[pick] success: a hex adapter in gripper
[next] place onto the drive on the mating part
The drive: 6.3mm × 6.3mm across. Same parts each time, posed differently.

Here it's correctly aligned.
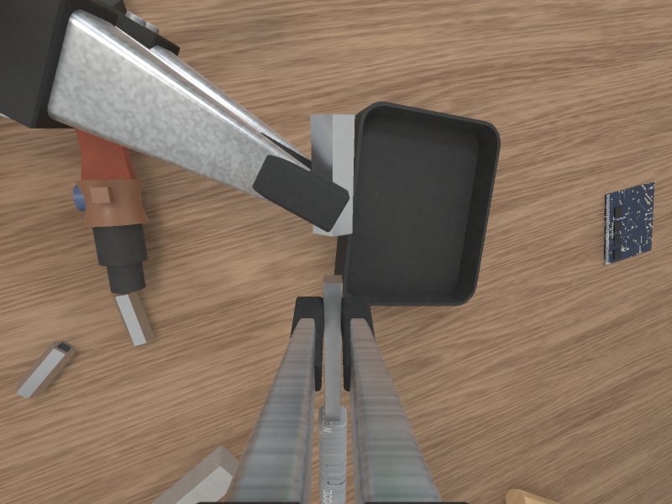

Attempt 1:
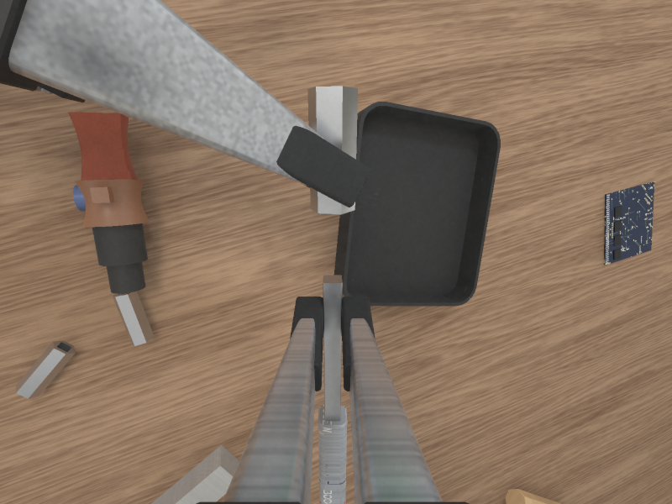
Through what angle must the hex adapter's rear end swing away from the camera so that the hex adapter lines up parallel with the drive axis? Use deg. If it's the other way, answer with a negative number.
0
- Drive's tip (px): (332, 279)
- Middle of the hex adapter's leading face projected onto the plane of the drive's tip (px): (332, 278)
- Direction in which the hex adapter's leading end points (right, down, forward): [0.00, 0.93, 0.36]
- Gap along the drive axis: 23.4 mm

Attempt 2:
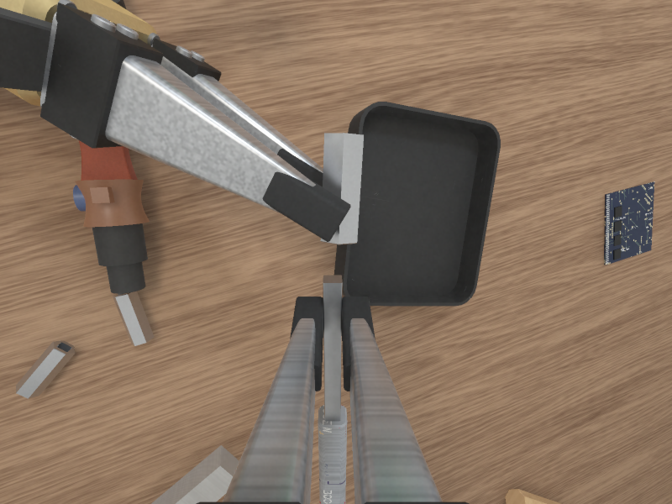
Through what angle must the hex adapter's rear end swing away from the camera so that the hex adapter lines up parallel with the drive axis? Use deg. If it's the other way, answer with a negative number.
-7
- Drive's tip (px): (332, 279)
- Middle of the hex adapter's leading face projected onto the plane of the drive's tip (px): (338, 271)
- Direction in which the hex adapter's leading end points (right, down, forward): [-0.04, 0.97, 0.25]
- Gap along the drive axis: 11.5 mm

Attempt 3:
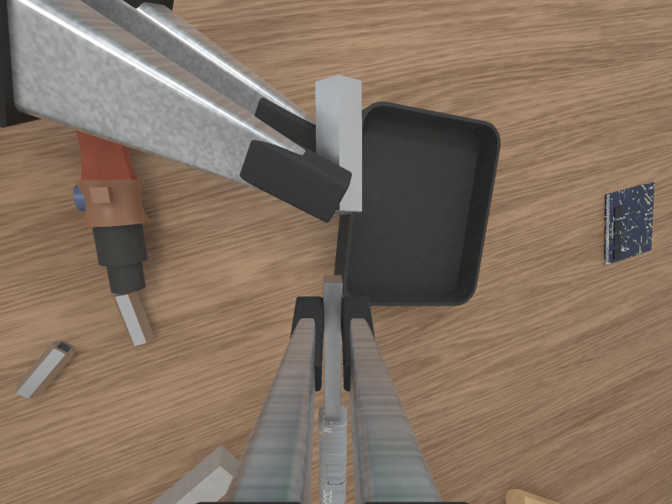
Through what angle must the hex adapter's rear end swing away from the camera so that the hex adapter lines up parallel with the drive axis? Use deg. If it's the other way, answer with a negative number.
-18
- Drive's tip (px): (332, 279)
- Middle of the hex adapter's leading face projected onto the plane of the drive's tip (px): (338, 294)
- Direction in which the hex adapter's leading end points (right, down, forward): [0.01, 1.00, 0.06]
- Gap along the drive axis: 25.2 mm

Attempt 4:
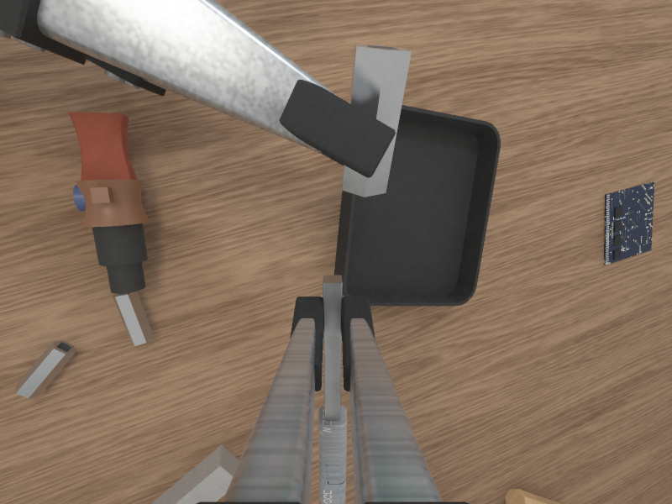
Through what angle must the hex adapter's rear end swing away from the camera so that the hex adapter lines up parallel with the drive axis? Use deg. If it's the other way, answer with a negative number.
+15
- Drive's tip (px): (332, 279)
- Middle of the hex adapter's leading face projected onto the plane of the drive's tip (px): (359, 287)
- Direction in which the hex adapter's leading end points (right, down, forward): [-0.08, 0.81, 0.59]
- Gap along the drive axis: 31.5 mm
